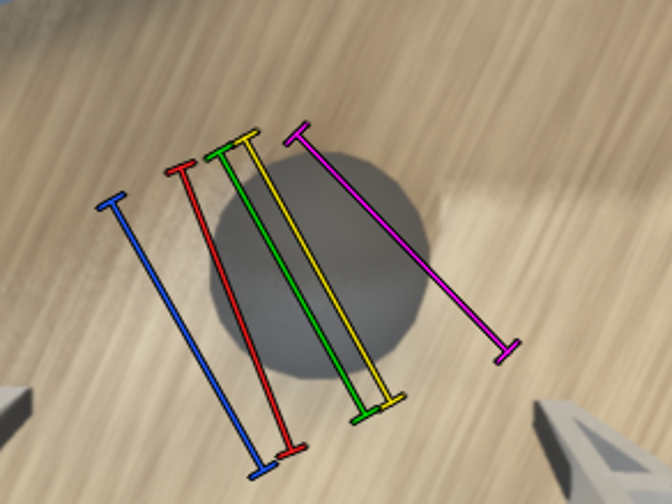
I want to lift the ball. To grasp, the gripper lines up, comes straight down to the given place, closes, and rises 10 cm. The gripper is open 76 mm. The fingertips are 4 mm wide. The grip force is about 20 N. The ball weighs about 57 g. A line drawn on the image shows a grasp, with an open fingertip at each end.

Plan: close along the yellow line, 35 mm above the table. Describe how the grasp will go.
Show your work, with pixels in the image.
Open fingertips: (244, 138) and (390, 402)
Way in: clear.
The fingers overlap it by 21 mm from their tips.
Width at the pads: 54 mm
Once gripped, the pads press on it about 10° from head-on.
Weight: about 57 g
Center of mass: (320, 260), 1 mm horizontally from the middle of where it's gripped
The pads can hold that.
Answer: It's held firmly, and lifts cleanly.
